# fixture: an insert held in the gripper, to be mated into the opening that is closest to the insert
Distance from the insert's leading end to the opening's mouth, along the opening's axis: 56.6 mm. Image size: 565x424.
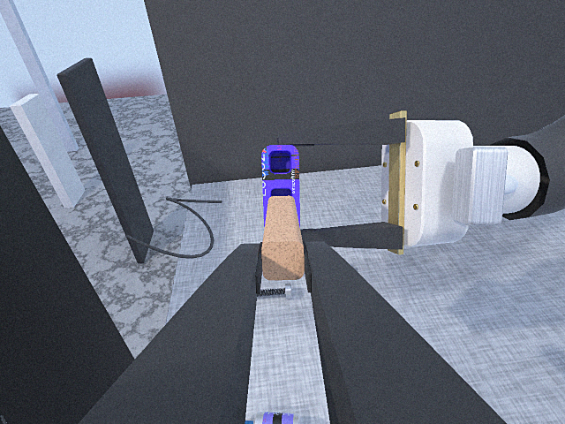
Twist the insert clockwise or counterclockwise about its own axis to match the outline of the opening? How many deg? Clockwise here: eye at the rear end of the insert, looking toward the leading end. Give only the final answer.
0.0°
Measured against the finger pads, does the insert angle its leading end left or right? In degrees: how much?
0.0°
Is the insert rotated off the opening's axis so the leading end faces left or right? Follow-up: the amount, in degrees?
Left, 0.1°
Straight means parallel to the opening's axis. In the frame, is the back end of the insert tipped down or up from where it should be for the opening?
down
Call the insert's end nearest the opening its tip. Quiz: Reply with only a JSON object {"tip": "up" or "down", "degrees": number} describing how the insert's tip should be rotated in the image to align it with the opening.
{"tip": "down", "degrees": 8.4}
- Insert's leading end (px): [281, 209]
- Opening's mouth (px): [281, 199]
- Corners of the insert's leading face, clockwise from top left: [267, 196], [294, 195], [295, 221], [268, 222]
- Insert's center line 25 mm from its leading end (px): [282, 222]
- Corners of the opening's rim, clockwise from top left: [270, 188], [292, 188], [292, 210], [270, 210]
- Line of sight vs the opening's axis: 5.4°
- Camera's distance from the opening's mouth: 24.0 cm
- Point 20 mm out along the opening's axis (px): [281, 202]
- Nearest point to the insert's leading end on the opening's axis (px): [281, 209]
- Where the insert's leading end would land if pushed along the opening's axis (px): [281, 199]
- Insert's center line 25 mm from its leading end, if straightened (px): [281, 215]
